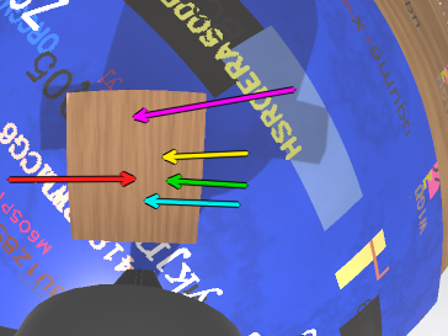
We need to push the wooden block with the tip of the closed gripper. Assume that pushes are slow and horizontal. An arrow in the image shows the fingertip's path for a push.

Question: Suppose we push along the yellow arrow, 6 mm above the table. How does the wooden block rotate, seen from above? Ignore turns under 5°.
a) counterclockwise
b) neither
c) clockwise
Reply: b
